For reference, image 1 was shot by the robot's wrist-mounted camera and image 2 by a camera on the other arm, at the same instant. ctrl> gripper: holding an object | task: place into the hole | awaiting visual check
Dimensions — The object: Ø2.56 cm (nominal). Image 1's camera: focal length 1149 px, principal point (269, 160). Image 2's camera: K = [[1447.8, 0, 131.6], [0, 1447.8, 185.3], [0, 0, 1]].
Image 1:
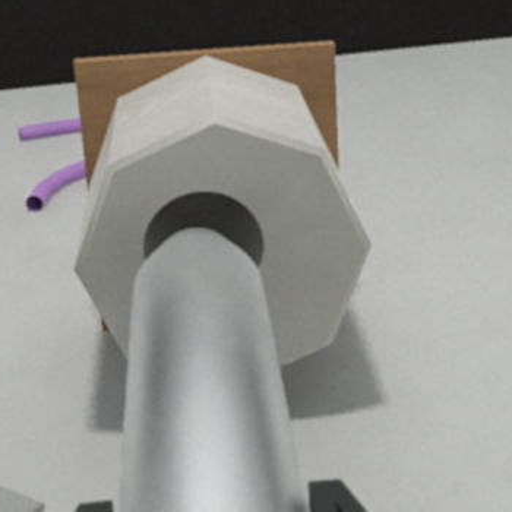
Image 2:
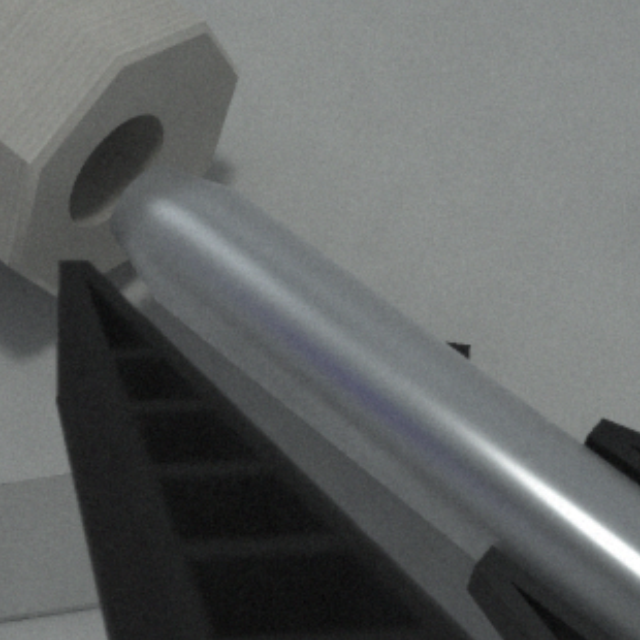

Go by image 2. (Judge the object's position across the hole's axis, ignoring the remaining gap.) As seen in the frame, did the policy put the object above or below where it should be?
Below
